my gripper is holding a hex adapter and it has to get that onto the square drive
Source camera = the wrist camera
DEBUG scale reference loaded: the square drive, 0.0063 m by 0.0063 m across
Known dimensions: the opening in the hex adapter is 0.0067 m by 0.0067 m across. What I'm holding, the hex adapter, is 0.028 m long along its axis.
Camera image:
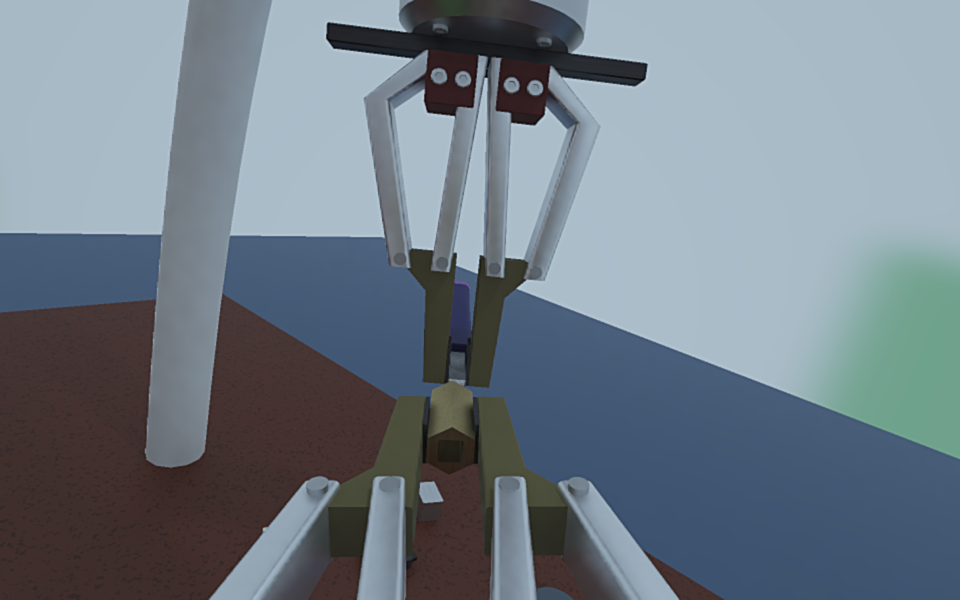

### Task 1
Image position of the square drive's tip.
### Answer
x=456, y=389
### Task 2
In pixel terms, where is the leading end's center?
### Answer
x=451, y=400
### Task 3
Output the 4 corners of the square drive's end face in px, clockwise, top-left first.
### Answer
x=449, y=382, x=464, y=383, x=462, y=396, x=448, y=395
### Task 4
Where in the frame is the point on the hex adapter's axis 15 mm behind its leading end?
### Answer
x=451, y=425
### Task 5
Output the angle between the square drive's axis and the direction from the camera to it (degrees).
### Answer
27
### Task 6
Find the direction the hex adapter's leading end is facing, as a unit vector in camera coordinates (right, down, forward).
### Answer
[-0.04, -0.29, 0.96]
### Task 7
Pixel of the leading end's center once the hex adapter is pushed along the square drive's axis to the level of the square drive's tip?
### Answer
x=452, y=370
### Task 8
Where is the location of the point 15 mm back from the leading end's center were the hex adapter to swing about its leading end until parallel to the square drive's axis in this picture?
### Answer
x=450, y=425
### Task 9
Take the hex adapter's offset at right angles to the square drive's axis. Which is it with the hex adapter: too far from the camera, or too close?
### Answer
Too close to the camera, 7 mm.
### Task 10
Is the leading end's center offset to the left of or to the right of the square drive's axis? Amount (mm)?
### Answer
2 mm left
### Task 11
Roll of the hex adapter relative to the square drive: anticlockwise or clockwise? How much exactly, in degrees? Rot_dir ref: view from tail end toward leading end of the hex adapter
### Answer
2° anticlockwise
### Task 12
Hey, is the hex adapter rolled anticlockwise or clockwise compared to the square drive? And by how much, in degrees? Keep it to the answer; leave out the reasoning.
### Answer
2° anticlockwise
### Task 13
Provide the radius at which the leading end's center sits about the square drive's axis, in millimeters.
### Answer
8
